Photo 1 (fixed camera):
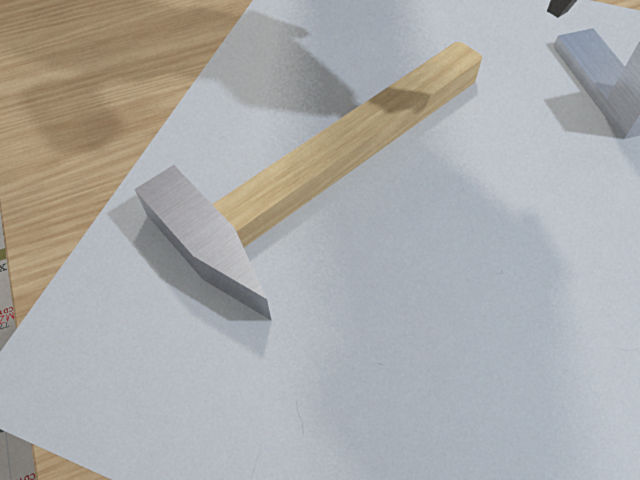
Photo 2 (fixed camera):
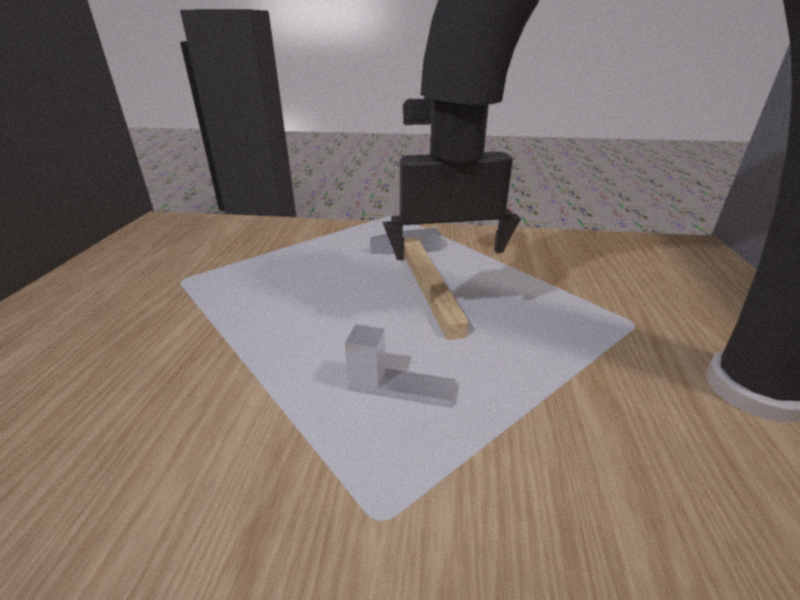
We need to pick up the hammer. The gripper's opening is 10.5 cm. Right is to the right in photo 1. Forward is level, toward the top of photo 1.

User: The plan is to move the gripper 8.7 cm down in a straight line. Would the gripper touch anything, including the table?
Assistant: No.
